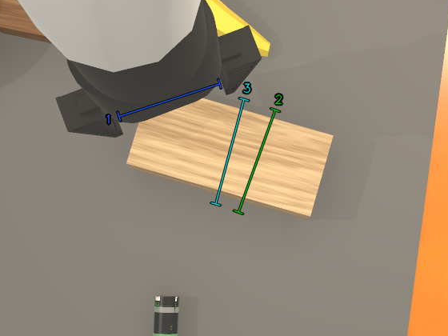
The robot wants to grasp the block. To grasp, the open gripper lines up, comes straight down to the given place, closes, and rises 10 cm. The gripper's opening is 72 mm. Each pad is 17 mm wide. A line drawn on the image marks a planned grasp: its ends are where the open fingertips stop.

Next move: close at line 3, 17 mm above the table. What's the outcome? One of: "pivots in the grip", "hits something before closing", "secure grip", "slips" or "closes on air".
secure grip
